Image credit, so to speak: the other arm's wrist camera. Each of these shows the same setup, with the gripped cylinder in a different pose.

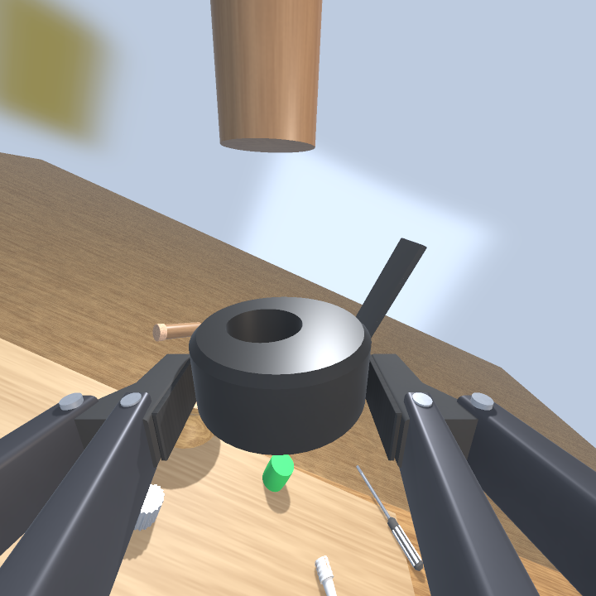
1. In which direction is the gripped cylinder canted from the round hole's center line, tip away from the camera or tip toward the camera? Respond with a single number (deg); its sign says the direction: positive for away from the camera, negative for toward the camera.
3

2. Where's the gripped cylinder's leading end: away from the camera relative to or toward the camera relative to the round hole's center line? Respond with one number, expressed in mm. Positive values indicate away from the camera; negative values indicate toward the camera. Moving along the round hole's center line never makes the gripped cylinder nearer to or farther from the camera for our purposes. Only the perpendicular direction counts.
-4.2
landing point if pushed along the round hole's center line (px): [273, 328]
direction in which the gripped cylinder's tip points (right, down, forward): [-0.03, 0.93, 0.37]
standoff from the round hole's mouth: 53.3 mm

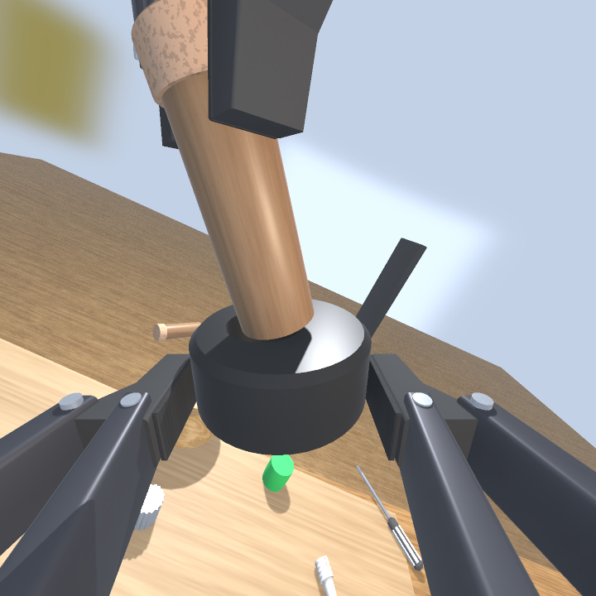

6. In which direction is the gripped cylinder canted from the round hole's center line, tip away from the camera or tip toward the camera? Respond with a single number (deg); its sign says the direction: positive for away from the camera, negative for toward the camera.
4

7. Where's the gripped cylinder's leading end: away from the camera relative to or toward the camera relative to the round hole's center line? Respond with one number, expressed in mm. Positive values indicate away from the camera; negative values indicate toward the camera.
-2.2
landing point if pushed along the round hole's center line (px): [278, 325]
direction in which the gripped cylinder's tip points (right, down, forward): [0.21, 0.89, 0.39]
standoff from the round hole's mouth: 3.0 mm

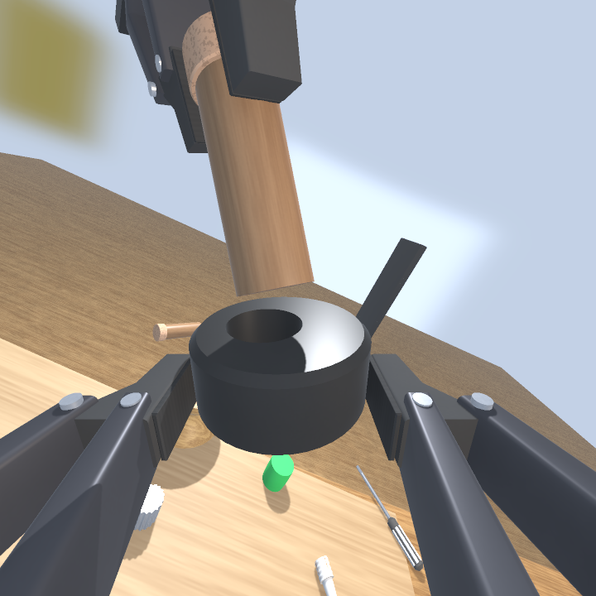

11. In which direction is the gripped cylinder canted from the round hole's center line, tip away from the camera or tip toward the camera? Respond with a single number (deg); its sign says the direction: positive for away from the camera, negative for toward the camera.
-19

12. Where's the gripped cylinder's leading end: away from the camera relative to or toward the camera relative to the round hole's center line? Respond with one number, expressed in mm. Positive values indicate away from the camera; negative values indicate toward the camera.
-3.6
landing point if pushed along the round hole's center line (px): [276, 327]
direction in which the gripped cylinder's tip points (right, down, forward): [0.19, 0.98, 0.01]
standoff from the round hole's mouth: 13.6 mm

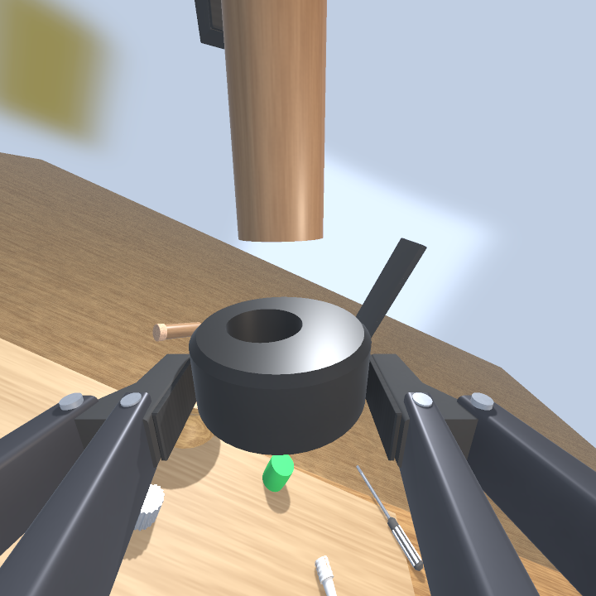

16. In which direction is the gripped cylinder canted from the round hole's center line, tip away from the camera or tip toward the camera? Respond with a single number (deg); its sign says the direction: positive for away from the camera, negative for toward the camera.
-3

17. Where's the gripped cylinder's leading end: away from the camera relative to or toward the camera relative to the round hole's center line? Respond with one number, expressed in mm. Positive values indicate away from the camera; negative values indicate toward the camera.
-4.0
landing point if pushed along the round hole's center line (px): [282, 328]
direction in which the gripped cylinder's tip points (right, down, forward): [0.01, 0.96, 0.28]
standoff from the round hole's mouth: 29.5 mm

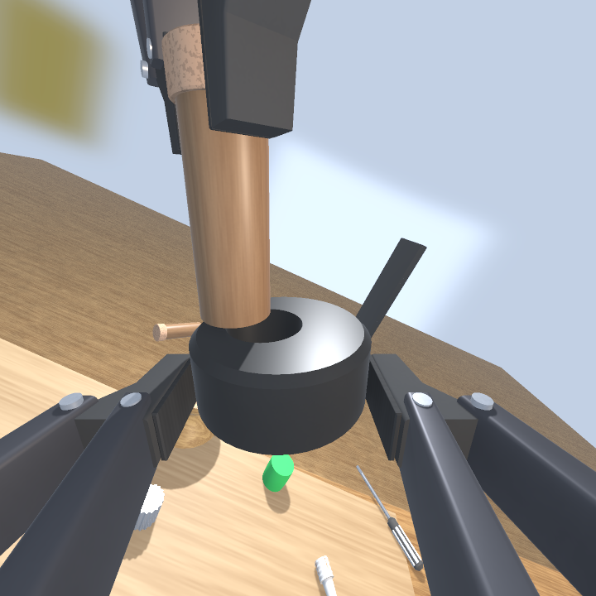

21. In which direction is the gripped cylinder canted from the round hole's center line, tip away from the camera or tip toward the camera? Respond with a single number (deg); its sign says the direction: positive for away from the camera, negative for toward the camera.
3

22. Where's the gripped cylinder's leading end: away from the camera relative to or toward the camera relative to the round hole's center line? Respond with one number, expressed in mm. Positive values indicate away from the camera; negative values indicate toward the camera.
8.0
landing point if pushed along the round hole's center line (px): [236, 316]
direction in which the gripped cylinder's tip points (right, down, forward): [-0.02, 0.93, 0.36]
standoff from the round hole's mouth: 1.9 mm

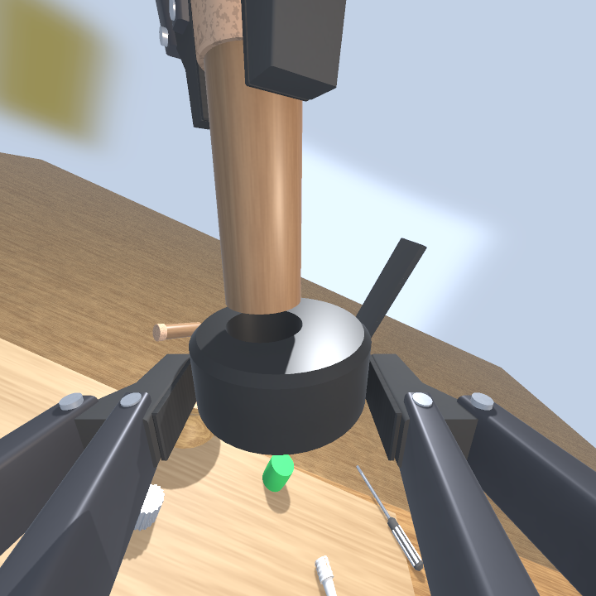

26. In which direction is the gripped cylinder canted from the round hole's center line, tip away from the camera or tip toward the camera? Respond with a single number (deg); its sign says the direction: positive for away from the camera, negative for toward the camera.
0

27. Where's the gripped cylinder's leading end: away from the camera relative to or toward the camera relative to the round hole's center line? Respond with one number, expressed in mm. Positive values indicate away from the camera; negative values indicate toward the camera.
0.0
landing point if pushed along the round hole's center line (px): [264, 323]
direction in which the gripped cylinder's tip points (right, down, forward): [0.00, 0.95, 0.33]
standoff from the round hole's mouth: 8.9 mm

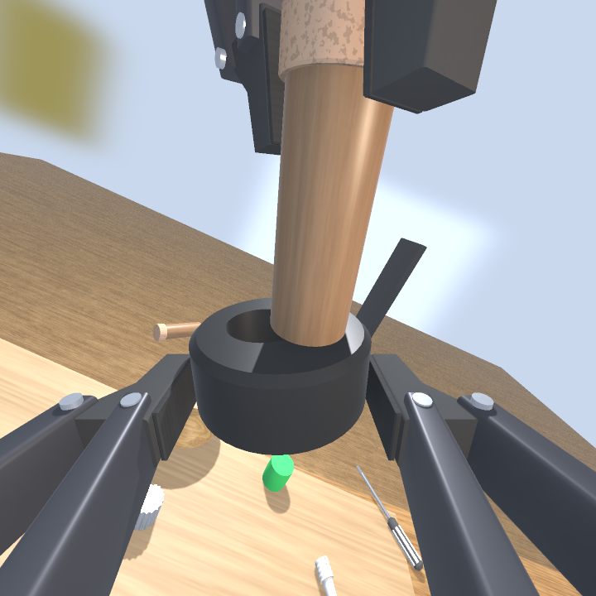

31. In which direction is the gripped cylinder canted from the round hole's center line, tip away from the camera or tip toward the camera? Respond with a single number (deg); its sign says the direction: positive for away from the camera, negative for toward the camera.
8

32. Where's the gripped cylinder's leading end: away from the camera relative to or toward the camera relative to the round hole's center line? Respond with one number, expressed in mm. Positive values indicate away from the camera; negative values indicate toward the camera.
-4.2
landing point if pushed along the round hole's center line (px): [307, 328]
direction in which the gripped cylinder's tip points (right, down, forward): [-0.09, 0.89, 0.44]
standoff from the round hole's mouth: 2.1 mm

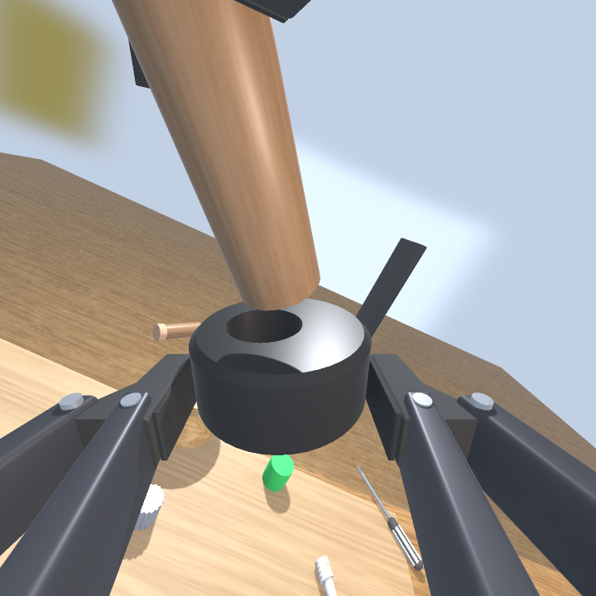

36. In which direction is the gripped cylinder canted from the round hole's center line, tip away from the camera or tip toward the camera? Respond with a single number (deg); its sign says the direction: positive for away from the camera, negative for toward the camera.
17

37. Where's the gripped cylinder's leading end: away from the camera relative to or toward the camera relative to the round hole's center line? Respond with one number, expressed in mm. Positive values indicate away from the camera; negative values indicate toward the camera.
-6.0
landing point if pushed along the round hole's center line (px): [280, 331]
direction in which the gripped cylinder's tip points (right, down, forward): [0.21, 0.78, 0.59]
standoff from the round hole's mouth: 16.3 mm
